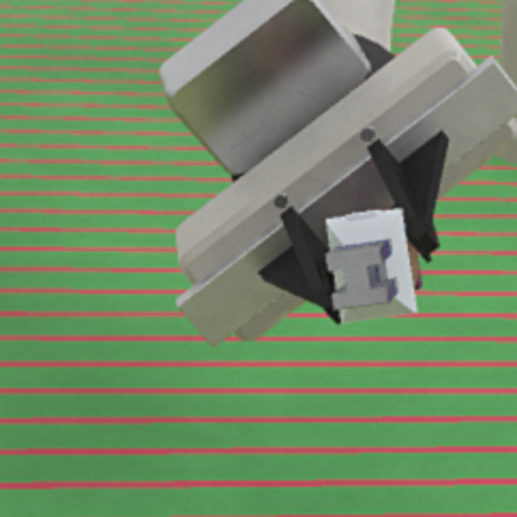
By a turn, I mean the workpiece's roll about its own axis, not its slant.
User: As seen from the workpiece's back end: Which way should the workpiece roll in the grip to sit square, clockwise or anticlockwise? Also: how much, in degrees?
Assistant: 29° clockwise

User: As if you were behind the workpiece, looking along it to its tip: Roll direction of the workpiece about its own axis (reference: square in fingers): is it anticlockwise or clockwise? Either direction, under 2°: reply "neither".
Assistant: anticlockwise
